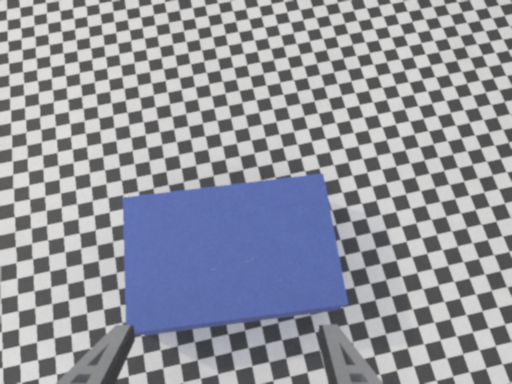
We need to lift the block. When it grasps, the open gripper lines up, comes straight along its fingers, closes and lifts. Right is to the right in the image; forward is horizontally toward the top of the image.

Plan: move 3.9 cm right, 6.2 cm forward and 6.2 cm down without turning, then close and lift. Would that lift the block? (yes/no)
no

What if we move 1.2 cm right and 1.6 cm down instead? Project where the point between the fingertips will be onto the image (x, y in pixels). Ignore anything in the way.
(264, 333)

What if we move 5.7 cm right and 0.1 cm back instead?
(412, 337)

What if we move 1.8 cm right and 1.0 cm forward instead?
(282, 300)

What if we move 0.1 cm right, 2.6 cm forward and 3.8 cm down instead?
(235, 269)

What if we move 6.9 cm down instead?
(237, 336)

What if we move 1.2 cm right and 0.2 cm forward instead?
(266, 326)

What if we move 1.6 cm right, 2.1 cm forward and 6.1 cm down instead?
(272, 287)

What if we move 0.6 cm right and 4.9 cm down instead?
(248, 335)
